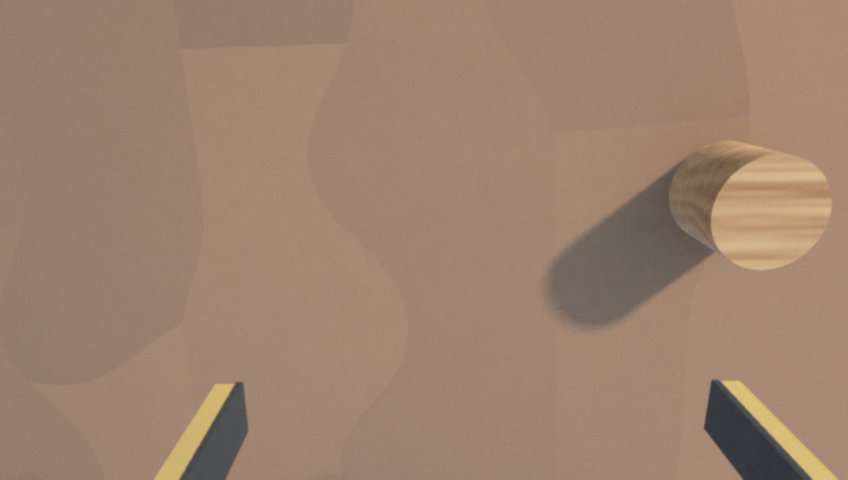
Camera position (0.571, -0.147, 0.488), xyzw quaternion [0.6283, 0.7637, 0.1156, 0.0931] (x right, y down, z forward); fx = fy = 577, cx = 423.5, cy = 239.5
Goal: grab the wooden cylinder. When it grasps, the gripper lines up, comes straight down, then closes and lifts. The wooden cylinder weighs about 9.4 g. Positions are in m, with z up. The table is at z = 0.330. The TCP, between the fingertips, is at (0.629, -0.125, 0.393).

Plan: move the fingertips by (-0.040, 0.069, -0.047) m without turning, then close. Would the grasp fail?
No

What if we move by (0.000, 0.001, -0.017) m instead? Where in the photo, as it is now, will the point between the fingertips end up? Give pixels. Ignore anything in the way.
(472, 361)

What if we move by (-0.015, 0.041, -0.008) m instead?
(687, 352)

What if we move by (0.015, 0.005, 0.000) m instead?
(482, 475)
